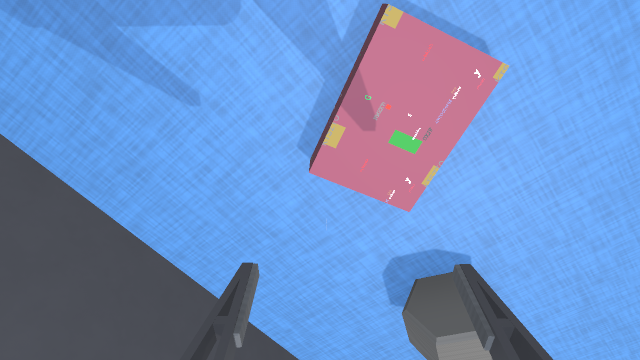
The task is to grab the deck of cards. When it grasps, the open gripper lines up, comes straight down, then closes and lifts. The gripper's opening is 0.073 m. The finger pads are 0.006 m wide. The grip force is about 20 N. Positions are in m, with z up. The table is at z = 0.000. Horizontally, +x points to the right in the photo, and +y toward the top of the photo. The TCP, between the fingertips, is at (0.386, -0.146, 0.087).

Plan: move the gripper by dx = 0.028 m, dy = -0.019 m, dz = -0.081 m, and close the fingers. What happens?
It slips out as the fingers close.

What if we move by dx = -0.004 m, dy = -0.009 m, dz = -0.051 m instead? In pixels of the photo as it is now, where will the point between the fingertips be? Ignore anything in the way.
(340, 211)

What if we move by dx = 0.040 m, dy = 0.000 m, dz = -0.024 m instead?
(442, 231)

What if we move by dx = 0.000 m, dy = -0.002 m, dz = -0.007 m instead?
(354, 260)
